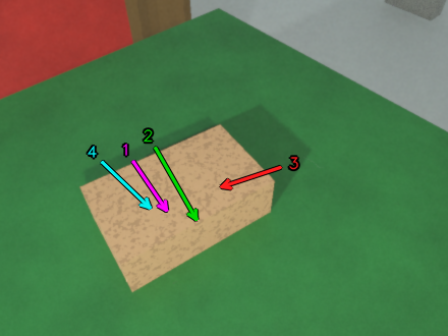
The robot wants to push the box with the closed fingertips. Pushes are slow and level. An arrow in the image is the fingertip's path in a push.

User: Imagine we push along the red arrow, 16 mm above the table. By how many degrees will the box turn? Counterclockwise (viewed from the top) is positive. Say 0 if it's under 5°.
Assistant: 0

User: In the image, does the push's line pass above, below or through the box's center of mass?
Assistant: Through it

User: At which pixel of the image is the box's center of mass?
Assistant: (180, 200)

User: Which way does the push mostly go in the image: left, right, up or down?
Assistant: left

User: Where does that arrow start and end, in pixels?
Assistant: From (280, 167) to (221, 186)
